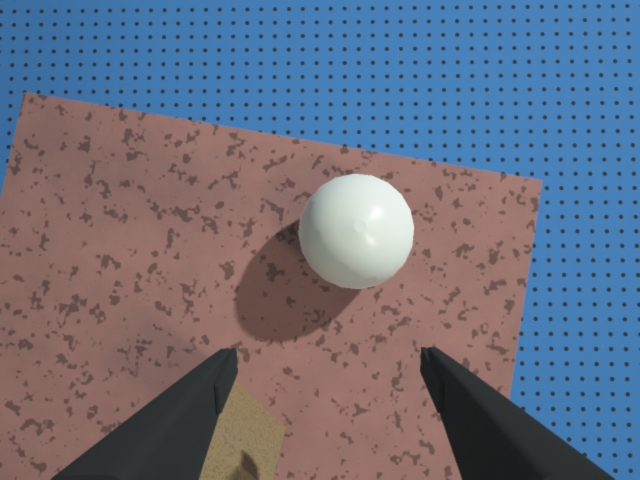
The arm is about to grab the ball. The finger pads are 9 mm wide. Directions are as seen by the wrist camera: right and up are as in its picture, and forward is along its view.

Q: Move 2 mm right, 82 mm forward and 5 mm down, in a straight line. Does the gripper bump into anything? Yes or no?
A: No

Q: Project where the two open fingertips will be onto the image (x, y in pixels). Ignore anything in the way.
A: (270, 324) and (386, 324)

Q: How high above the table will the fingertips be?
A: 61 mm

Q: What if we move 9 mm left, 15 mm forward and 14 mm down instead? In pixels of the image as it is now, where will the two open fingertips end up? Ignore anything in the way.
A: (223, 384) and (388, 383)

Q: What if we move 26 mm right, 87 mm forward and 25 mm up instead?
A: (315, 270) and (429, 269)

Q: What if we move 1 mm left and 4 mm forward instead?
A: (235, 357) and (413, 356)

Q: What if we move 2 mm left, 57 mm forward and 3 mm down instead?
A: (257, 331) and (388, 330)
